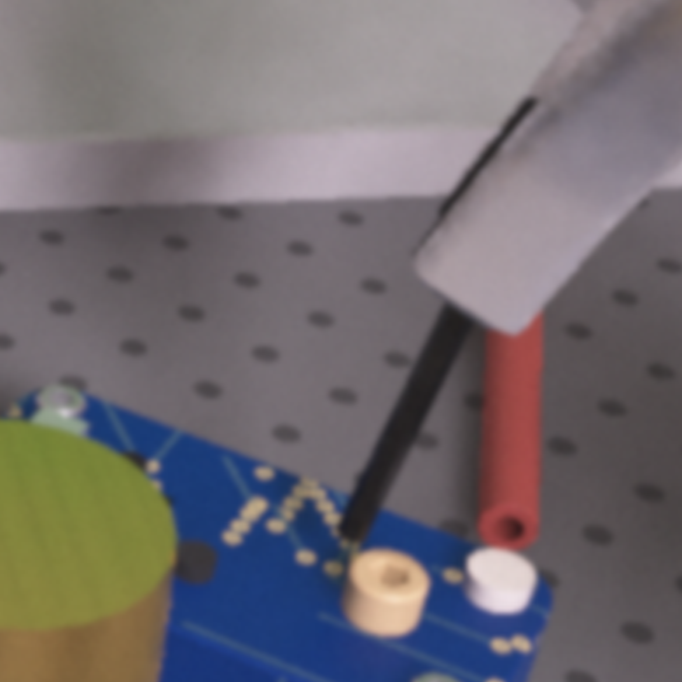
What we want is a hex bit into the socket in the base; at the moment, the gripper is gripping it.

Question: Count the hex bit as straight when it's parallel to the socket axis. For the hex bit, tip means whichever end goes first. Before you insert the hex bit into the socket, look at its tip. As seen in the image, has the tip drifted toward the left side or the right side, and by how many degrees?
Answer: The left side, 10 degrees
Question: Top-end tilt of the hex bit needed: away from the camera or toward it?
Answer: The top end needs tilting 8° toward the camera.
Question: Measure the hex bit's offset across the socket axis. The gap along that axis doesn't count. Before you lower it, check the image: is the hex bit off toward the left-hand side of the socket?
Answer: Yes
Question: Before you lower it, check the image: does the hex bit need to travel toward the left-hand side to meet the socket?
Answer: No
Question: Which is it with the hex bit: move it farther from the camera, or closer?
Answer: Move it closer to the camera, 2.7 mm.
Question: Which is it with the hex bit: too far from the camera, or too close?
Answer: Too far from the camera, 2.7 mm.
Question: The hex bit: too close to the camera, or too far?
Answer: Too far
